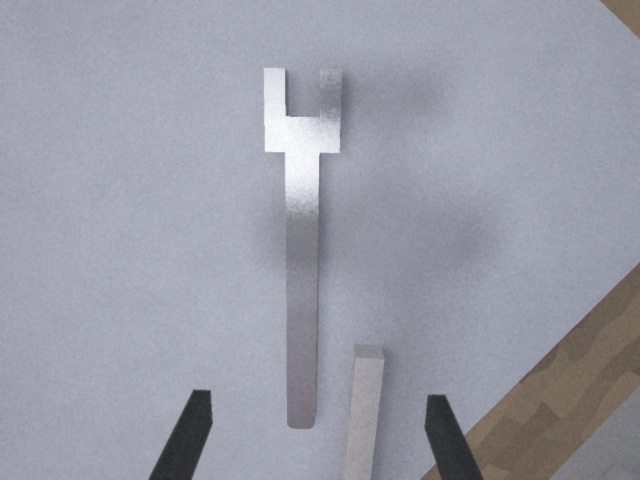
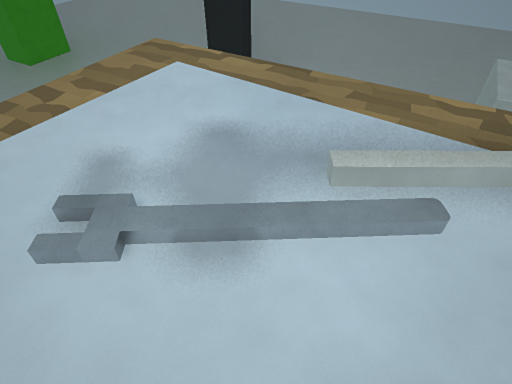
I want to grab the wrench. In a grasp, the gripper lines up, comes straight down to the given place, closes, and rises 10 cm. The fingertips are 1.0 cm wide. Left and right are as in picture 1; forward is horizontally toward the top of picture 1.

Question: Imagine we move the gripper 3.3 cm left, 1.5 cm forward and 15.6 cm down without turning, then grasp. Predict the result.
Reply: A finger hits the wrench on the way in.

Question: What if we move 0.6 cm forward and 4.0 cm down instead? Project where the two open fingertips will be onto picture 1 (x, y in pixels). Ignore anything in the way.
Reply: [242, 314] and [398, 317]

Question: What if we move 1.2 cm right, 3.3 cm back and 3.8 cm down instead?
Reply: [281, 417] and [428, 420]

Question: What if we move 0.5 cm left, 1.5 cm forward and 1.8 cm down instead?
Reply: [207, 317] and [394, 320]

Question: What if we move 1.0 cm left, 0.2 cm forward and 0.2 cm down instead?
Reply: [175, 393] and [384, 397]

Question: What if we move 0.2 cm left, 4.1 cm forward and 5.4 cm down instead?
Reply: [239, 205] and [391, 208]

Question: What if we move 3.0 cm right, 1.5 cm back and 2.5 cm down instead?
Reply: [331, 396] and [499, 400]

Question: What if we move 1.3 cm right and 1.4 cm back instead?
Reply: [265, 453] and [472, 457]
